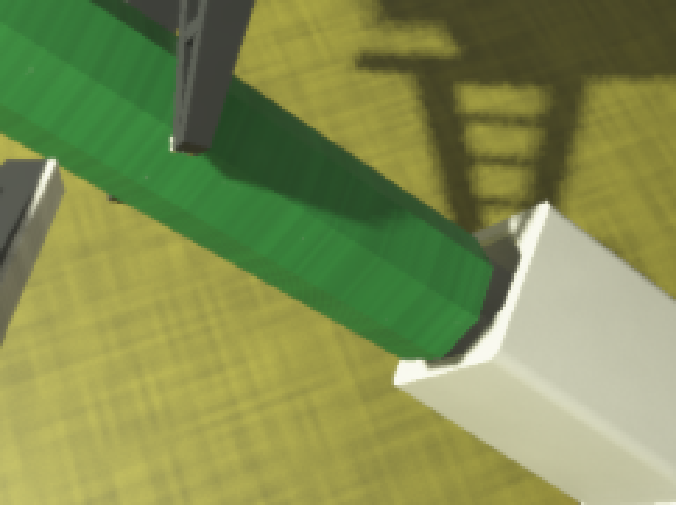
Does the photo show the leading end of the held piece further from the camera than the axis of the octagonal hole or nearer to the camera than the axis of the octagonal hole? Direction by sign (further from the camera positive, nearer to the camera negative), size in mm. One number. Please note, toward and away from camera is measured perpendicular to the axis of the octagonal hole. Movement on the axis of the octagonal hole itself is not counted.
-5.8

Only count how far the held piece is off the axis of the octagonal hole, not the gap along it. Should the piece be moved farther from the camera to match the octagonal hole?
Yes

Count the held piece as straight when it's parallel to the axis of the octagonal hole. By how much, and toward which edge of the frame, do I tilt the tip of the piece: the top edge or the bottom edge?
2° toward the bottom edge

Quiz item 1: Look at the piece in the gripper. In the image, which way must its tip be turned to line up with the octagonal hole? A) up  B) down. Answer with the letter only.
B

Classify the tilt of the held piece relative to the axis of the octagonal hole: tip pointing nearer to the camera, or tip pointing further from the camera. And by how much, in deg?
further, 10°

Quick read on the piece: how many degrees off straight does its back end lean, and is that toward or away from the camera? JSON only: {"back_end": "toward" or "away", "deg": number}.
{"back_end": "toward", "deg": 10}
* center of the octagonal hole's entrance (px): (469, 295)
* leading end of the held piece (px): (441, 299)
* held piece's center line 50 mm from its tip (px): (243, 177)
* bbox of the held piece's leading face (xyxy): [394, 239, 490, 361]
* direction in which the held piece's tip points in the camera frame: [0.71, 0.49, 0.50]
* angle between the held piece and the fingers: 74°
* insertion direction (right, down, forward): [0.76, 0.55, 0.34]
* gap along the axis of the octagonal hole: 7.3 mm
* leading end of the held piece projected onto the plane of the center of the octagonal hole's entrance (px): (468, 317)
